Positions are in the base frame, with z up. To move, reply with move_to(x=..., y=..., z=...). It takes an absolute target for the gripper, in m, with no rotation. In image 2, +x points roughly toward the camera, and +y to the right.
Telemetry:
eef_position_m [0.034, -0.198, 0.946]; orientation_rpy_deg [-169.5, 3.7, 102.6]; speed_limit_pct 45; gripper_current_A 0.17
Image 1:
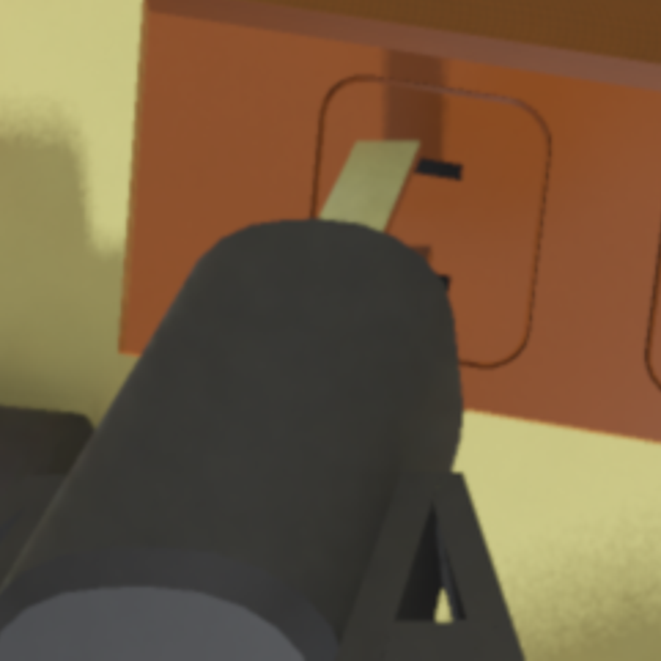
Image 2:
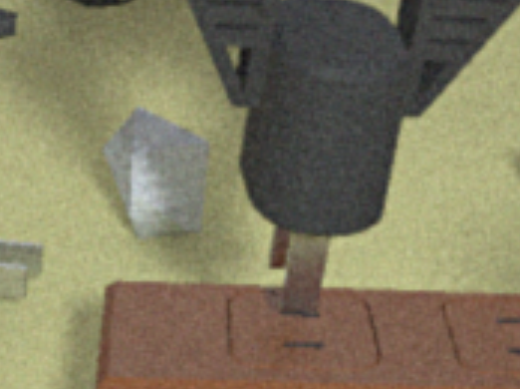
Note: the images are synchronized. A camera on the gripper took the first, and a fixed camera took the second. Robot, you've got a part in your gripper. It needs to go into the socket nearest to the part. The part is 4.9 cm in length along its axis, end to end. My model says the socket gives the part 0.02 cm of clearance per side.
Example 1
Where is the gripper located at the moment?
[0.034, -0.198, 0.946]

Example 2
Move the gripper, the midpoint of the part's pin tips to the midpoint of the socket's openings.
move_to(x=0.039, y=-0.196, z=0.941)
